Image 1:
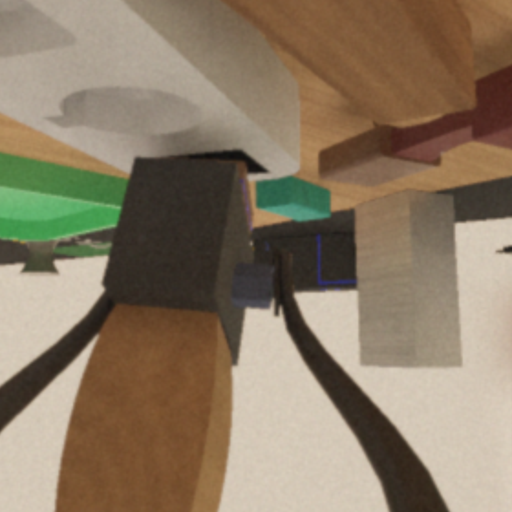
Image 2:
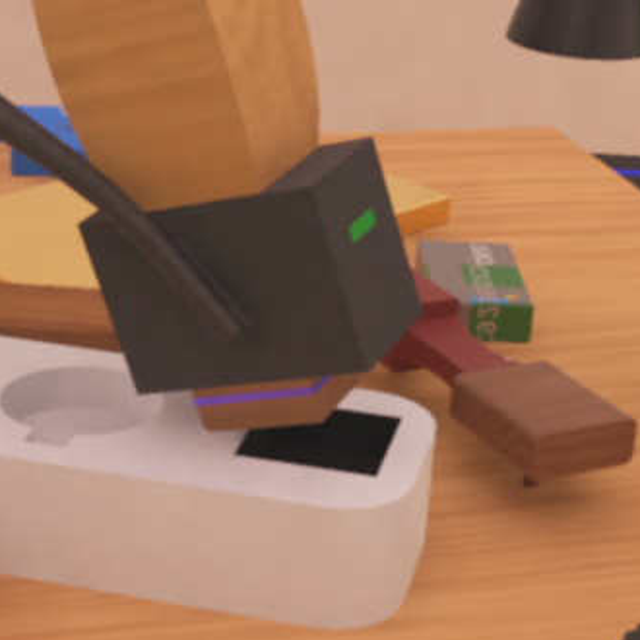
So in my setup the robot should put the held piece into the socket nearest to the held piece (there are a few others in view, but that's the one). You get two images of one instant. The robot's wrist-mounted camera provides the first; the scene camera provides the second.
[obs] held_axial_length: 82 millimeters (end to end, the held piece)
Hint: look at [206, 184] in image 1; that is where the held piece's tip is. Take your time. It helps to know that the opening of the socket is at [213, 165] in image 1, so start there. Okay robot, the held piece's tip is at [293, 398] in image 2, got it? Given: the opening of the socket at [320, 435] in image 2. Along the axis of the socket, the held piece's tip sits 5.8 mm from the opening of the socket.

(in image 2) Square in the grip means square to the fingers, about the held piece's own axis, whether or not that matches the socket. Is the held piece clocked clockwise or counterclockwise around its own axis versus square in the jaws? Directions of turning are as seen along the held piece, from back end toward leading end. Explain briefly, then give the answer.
Across its leading end, its midline runs from [239, 403] to [349, 393]
Square in the fingers, that would run from [242, 401] to [346, 395]
So it's rolled about 5° counterclockwise
Final answer: counterclockwise
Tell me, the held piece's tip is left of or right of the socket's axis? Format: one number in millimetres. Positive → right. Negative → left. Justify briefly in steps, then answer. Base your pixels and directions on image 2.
Leading end at [293, 398], socket at [320, 435]
Gap along the axis ≈ 5.8 mm
Pushed straight in, it lands at [291, 431]
Its miss has a component of 28.9 px left
Scale that way ≈ 6.28 px/mm
Offset = 28.9 / 6.28 = 4.6 mm
Final answer: -4.6
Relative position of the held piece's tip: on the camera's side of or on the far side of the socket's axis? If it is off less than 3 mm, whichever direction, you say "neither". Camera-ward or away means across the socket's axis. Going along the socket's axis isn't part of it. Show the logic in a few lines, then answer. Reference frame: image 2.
Image 2: leading end at [293, 398], socket at [320, 435]
Image 1: leading end at [206, 184], socket at [213, 165]
Let g be the gap along the axis, d the offset away from image 2's camera, and s the offset to the right in image 2
s ≈ -4.6 mm
In image 2 it looks 5.6 mm out along the axis: 0.9 g + 0.43 d = 5.6
In image 1 it looks -1.8 mm across the axis (right is positive): 0.83 d + 0.56 s = -1.8
Solving: g = 5.8 mm, d = 0.9 mm
Final answer: neither
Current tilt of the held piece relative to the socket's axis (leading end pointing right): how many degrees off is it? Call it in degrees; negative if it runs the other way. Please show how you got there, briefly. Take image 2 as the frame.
Leading end at [293, 398]
50 mm back along its center line: [196, 96]
If it were straight, that would be at [312, 87]
The difference has a component of 116.9 px left
At about 6.79 px/mm, that's 116.9 / 6.79 = 17.2 mm
Its back end leans asin(17.2 / 50) = 20° that way, so its leading end points right
Final answer: 20
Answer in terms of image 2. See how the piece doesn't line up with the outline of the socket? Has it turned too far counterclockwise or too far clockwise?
clockwise
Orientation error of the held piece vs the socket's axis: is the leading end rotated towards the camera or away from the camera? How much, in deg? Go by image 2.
towards, 3°
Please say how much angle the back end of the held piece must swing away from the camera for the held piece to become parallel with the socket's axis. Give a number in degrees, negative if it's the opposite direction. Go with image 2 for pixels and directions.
-3
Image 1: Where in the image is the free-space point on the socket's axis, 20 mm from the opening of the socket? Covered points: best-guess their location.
[212, 246]
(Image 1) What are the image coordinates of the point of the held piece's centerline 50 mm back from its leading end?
[164, 392]
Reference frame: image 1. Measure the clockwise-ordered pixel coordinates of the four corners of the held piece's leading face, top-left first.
[155, 156], [244, 161], [252, 209], [172, 203]
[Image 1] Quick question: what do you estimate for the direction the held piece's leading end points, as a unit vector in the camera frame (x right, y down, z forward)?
[0.13, -0.86, 0.49]
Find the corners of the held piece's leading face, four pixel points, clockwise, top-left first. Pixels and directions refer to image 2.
[210, 432], [267, 376], [375, 365], [321, 422]
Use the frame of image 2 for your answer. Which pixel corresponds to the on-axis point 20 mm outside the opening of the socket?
[328, 319]
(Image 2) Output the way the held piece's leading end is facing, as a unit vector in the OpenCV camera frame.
[0.29, 0.88, 0.37]
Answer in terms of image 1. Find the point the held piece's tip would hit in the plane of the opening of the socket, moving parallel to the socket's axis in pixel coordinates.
[206, 160]
